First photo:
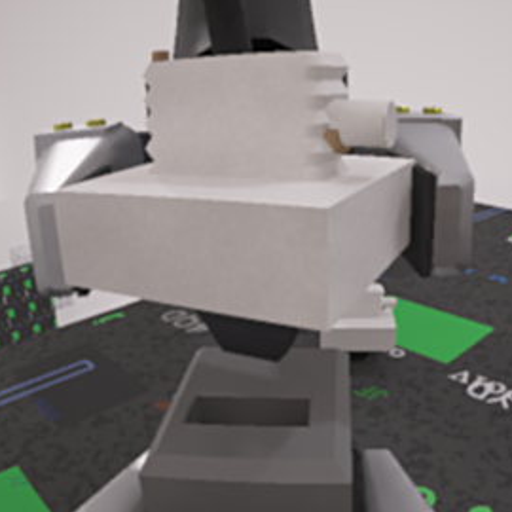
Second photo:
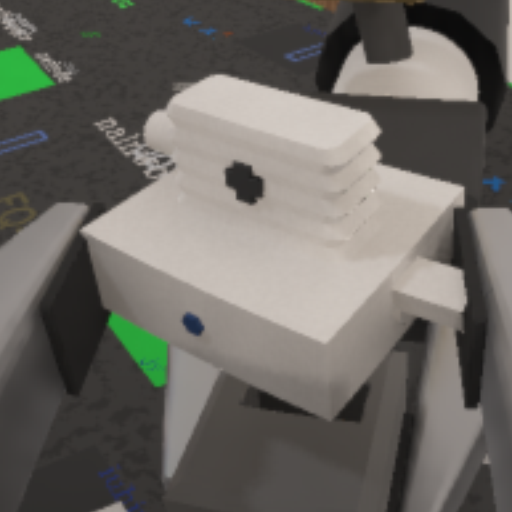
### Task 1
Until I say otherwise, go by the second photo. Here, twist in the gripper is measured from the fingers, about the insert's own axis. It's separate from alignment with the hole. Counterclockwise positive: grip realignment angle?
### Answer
+30°

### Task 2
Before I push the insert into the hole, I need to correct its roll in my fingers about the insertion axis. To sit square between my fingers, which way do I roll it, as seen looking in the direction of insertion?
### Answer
Counterclockwise

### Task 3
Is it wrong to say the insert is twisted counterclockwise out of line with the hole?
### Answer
Yes

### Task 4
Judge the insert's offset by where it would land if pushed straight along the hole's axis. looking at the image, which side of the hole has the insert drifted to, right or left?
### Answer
left

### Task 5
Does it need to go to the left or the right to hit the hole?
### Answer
right

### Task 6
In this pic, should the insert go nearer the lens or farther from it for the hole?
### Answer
Farther

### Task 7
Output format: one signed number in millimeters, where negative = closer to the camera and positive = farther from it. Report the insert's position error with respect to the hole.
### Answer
-1.2
